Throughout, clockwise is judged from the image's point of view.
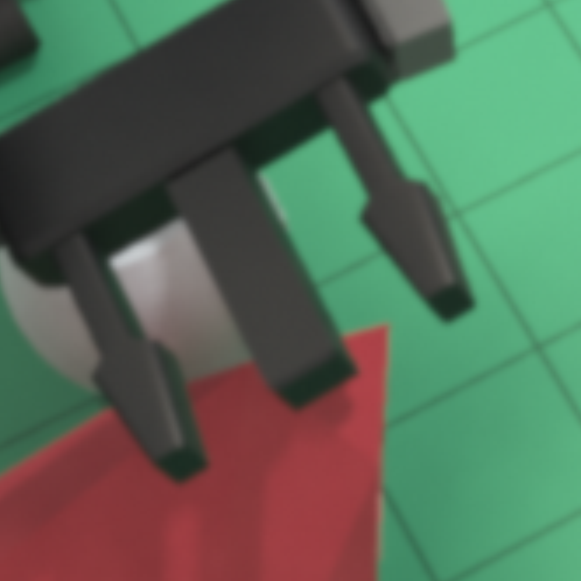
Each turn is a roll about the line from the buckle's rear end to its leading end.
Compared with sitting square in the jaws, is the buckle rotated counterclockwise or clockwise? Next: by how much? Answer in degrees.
Counterclockwise, 15 degrees
